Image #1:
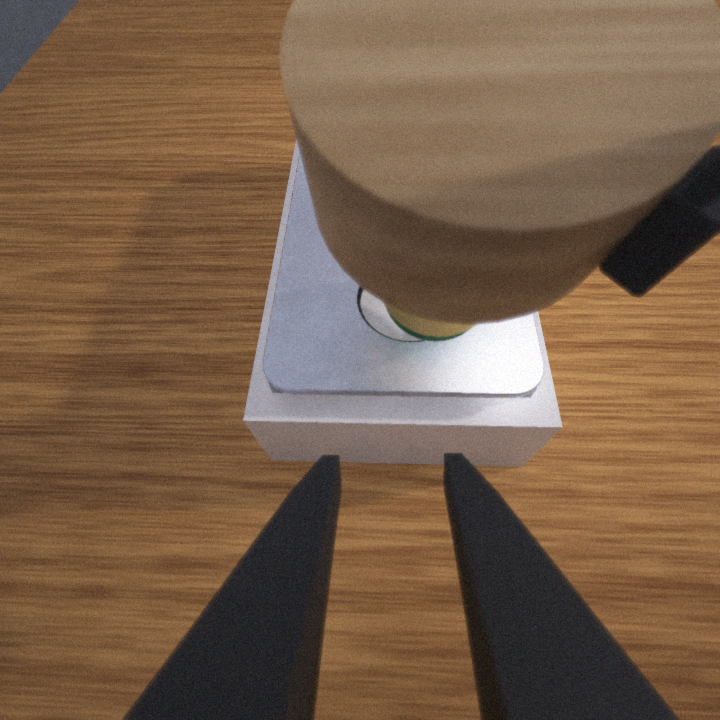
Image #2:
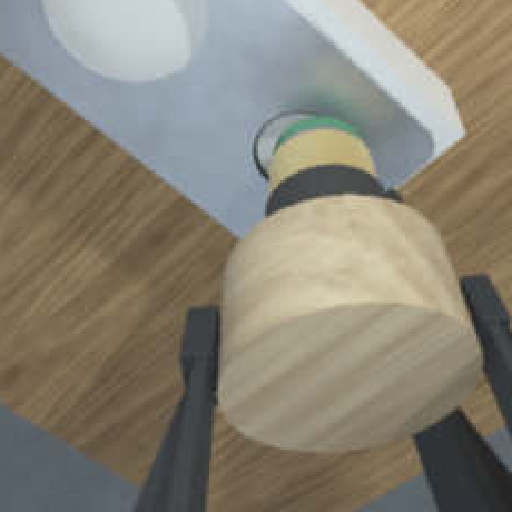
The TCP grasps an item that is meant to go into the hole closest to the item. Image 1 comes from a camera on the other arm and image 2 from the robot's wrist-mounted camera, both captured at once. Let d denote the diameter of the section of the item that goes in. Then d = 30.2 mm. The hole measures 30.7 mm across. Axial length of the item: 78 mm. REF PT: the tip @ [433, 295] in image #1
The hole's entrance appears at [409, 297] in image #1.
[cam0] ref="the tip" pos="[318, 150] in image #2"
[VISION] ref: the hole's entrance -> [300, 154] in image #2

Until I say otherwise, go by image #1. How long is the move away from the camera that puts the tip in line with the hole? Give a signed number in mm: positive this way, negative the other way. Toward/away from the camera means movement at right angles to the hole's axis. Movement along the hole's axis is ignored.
+1
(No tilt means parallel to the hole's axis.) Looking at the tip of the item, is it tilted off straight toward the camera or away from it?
Away
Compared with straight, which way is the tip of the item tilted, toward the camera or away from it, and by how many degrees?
Away from the camera, 13°
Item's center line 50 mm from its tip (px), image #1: [462, 182]
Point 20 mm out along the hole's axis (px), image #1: [413, 251]
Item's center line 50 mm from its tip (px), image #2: [336, 278]
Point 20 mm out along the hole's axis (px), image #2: [294, 189]
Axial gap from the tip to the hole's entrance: 3 mm
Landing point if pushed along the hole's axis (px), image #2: [318, 145]
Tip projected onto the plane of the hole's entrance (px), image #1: [432, 302]
